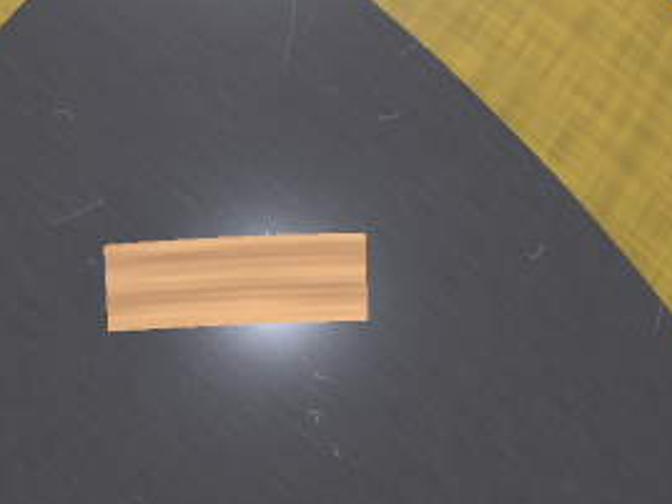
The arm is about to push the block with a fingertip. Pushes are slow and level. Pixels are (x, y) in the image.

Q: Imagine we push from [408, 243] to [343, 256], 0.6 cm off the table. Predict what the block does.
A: It slides along with almost no turn.

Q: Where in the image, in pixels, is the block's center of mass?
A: [236, 281]

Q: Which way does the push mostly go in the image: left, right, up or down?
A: left
